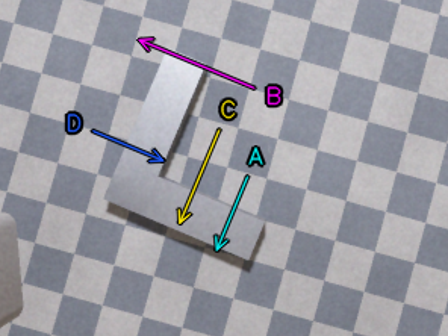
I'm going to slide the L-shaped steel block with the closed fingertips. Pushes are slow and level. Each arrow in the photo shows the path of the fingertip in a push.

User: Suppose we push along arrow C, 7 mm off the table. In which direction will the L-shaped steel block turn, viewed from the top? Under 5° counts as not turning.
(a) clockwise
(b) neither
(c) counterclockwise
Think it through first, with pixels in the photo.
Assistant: The push goes from [219, 129] to [179, 222].
In the photo, it goes mostly down.
The center of mass is at [176, 167].
The push's line passes right of the center of mass.
Pushing down, right of the center of mass, turns it clockwise.
Answer: a
